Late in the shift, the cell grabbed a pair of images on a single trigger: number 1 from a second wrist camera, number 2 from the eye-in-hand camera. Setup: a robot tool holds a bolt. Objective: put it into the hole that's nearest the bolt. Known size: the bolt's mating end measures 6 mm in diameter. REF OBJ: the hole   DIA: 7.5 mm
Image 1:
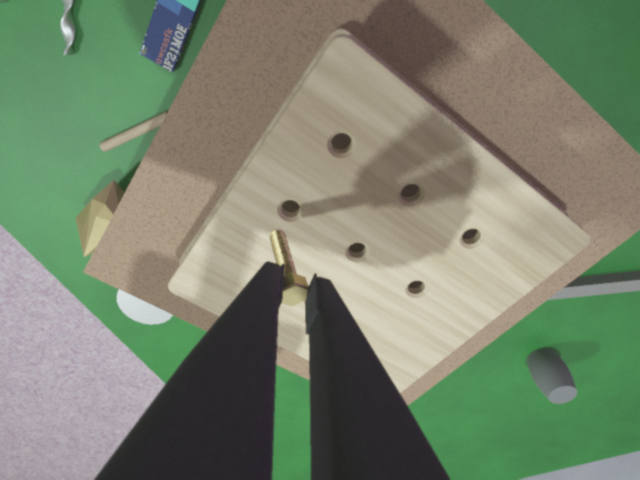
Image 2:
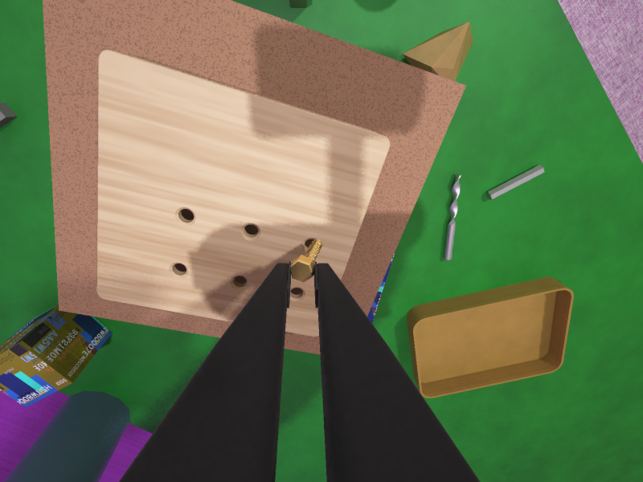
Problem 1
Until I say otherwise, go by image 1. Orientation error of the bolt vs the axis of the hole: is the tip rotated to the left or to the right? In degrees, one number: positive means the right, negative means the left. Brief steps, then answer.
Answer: Tip at (277, 235)
30 mm back along its center line: (293, 296)
If it were straight, that would be at (269, 287)
The difference has a component of 25.9 px to the right
At about 3.28 px/mm, that's 25.9 / 3.28 = 7.9 mm
Its tail end leans asin(7.9 / 30) = 15° that way, so its tip points to the left
=> -15

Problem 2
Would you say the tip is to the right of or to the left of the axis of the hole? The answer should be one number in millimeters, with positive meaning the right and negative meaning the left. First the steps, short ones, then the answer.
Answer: Tip at (277, 235), hole at (290, 210)
Gap along the axis ≈ 10.5 mm
Pushed straight in, it lands at (279, 220)
Its miss has a component of 9.2 px to the left
Scale that way ≈ 2.64 px/mm
Offset = 9.2 / 2.64 = 3.5 mm
=> -3.5

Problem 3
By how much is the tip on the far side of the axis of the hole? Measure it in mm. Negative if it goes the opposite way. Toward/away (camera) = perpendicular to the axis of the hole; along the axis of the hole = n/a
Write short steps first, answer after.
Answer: Image 1: tip at (277, 235), hole at (290, 210)
Image 2: tip at (317, 244), hole at (311, 246)
Let g be the gap along the axis, d the offset away from image 1's camera, and s the offset to the right in image 1
s ≈ -3.5 mm
In image 1 it looks 9.6 mm out along the axis: 0.48 g + 0.88 d + 0.02 s = 9.6
In image 2 it looks -0.4 mm out along the axis: 0.43 g - 0.9 d + 0.09 s = -0.4
Solving: g = 10.6 mm, d = 5.2 mm
=> 5.2

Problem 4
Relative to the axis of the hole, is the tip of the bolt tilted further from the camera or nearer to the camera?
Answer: nearer
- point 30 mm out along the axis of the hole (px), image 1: (285, 255)
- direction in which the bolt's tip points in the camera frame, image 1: [-0.24, -0.64, 0.73]
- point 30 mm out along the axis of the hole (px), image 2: (314, 275)
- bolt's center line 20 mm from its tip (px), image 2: (307, 261)
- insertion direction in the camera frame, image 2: [-0.07, -0.42, 0.91]
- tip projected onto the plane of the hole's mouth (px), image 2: (315, 236)
